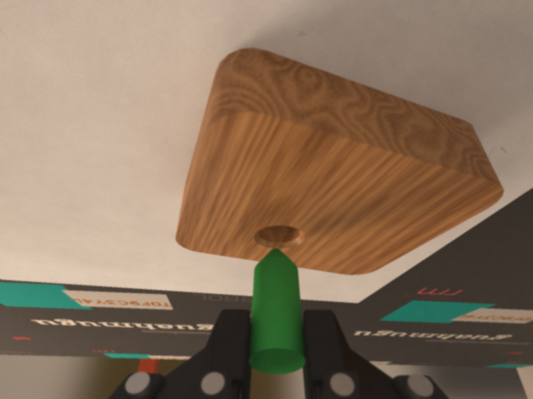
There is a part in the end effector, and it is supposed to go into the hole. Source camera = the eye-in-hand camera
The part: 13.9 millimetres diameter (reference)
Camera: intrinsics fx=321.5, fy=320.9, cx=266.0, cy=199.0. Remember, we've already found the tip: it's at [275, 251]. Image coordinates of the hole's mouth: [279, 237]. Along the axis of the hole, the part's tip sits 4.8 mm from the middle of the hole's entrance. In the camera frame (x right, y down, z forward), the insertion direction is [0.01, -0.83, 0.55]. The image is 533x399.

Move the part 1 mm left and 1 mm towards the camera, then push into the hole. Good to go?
No. That move goes the wrong way. Swing the part's tail end 18° away from the camera, pivoting on its tip. Move the part 1 mm right and 1 mm towards the camera. Then push it straight in.
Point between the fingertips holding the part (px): [276, 333]
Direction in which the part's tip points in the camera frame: [0.01, -0.62, 0.78]
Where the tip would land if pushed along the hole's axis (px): [275, 239]
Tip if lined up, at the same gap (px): [279, 250]
